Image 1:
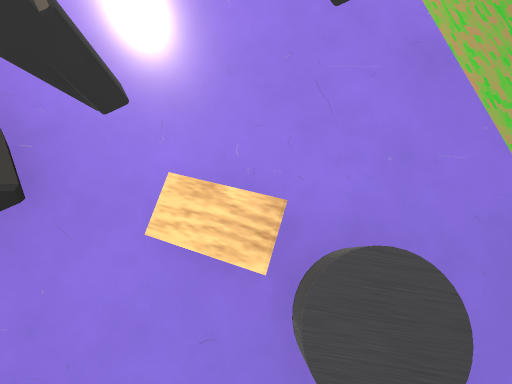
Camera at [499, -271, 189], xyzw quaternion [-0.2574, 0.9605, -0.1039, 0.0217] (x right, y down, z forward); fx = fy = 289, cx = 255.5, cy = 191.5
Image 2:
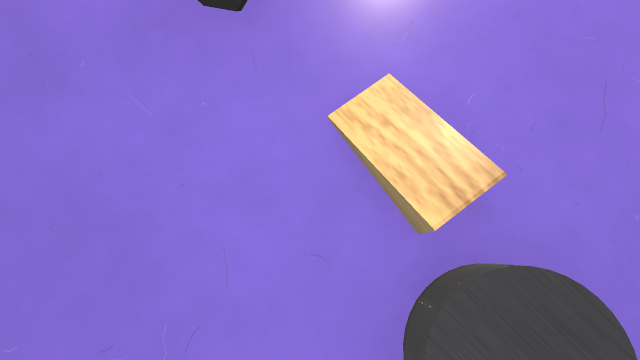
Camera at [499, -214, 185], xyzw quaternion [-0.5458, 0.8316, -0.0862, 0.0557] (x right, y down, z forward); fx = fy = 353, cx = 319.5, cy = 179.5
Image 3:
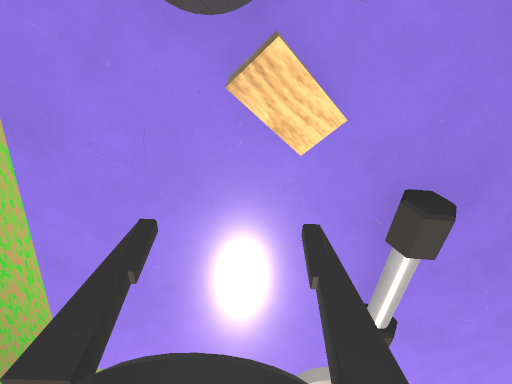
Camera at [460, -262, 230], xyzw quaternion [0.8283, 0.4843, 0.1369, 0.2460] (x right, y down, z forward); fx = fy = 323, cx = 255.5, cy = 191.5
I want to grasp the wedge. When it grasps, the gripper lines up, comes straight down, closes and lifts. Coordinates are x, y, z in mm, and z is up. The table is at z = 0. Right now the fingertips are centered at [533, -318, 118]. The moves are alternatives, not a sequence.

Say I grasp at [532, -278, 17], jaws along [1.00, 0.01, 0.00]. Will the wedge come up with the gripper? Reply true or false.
false

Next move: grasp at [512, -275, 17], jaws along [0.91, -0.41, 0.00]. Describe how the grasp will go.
It slips out of the fingers as they lift.

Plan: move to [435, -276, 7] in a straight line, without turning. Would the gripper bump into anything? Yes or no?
Yes

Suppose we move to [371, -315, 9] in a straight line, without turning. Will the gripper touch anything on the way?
Yes
